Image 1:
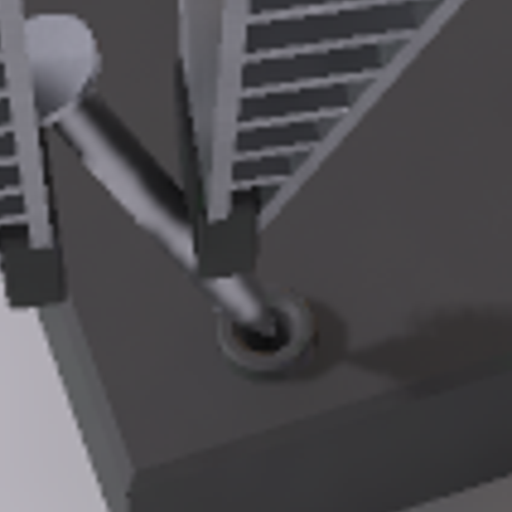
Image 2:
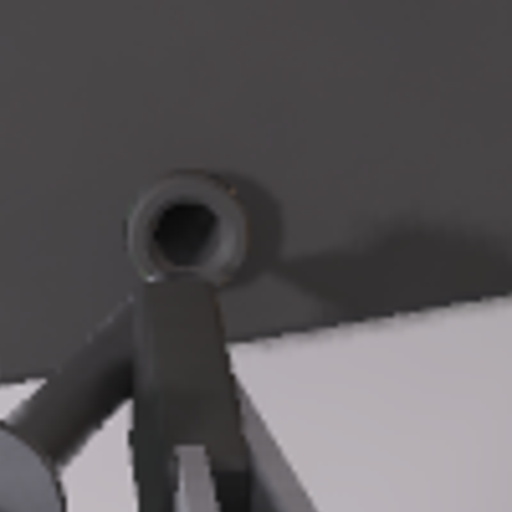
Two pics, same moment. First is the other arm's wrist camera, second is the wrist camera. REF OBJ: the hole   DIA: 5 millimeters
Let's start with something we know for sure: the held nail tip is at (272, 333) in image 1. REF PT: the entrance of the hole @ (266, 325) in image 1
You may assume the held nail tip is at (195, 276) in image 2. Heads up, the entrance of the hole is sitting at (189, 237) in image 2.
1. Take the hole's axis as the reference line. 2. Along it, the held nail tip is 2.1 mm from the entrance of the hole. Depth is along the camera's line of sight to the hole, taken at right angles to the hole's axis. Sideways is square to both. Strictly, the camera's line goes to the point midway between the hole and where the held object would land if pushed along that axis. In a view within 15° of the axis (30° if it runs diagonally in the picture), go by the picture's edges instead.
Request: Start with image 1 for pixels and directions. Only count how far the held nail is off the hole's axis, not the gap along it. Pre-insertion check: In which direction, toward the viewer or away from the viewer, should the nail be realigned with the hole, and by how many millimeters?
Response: Away from the viewer, 2 mm
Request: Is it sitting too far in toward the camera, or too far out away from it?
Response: Too far in toward the camera
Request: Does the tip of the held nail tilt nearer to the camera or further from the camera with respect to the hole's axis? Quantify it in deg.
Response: further, 3 degrees
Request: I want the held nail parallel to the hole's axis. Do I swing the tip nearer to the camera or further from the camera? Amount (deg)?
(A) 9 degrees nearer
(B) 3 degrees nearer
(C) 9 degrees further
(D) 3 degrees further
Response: B
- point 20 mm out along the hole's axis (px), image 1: (259, 192)
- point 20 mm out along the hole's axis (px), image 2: (228, 324)
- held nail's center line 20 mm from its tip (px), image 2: (112, 363)
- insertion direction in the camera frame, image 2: [0.01, -0.21, 0.98]
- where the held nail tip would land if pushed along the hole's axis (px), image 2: (191, 268)
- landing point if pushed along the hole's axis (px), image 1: (272, 346)
